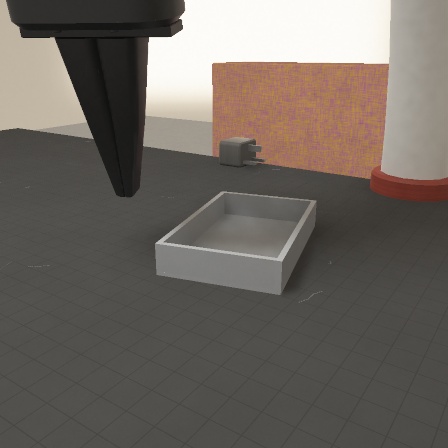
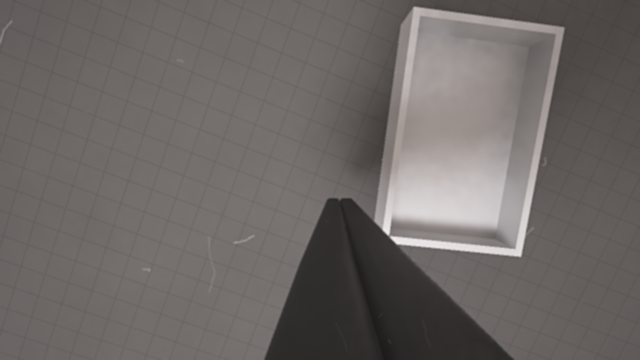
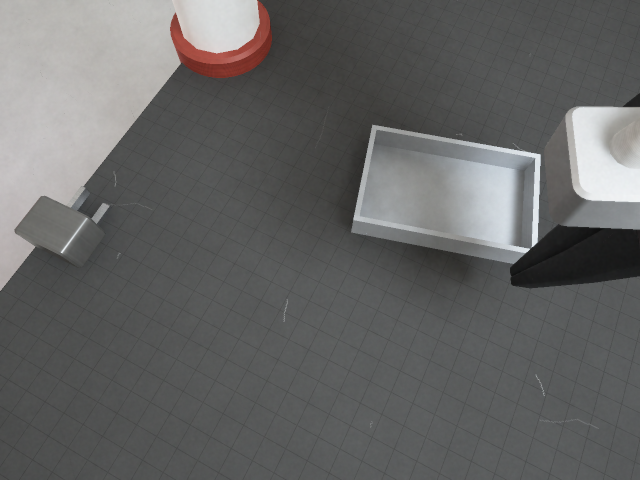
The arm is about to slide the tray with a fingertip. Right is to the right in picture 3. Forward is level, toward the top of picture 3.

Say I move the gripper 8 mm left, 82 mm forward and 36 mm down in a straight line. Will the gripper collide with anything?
No.
